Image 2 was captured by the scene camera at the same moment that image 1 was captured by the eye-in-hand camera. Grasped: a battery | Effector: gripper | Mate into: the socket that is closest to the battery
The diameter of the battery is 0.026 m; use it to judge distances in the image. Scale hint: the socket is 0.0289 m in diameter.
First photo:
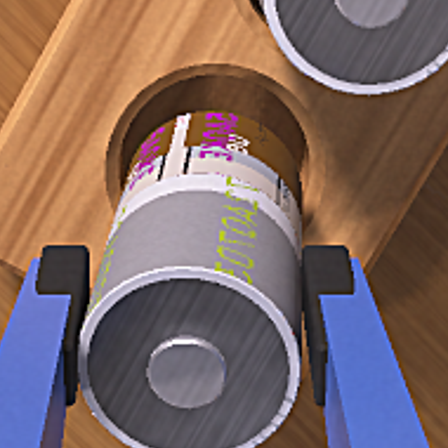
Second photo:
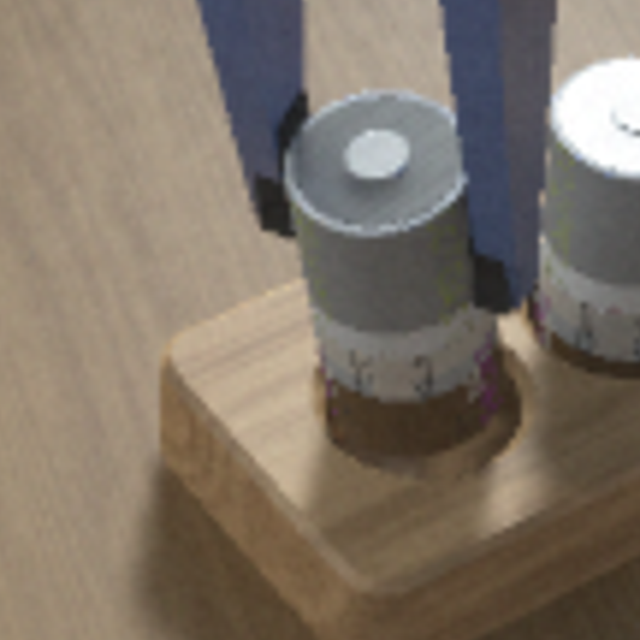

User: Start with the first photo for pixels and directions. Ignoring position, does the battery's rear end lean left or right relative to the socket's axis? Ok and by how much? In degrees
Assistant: Left, 4.6°
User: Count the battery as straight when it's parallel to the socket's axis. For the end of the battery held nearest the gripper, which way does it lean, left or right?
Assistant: left
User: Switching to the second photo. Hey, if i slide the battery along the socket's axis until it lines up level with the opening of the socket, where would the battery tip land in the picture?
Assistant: (415, 404)
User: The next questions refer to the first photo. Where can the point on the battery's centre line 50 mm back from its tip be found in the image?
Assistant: (187, 369)
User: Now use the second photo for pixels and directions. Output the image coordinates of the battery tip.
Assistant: (416, 386)
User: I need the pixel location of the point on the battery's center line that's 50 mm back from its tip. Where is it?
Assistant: (378, 160)
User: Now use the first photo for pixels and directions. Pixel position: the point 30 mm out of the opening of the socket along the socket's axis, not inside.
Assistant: (220, 229)
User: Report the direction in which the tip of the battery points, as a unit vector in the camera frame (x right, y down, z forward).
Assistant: [0.07, -0.35, 0.93]
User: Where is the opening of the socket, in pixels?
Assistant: (214, 171)
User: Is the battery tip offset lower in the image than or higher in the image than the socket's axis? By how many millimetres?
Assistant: Lower, 2 mm
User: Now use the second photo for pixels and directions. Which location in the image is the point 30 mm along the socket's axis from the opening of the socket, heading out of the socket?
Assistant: (431, 246)
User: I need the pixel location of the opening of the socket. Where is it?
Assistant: (423, 395)
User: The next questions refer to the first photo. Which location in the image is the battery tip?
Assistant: (214, 192)
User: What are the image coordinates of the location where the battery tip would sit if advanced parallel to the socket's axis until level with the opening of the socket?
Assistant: (213, 186)
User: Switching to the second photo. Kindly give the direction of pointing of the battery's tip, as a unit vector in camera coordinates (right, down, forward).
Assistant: [0.15, 0.70, 0.70]
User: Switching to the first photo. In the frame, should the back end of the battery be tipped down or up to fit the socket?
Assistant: up
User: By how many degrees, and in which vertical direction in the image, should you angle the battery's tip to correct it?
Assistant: 8.9° down
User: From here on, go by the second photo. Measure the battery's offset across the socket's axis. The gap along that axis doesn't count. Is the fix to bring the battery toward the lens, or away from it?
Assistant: Away from the lens, 2 mm.
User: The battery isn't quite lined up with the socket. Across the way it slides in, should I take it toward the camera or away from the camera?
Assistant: away
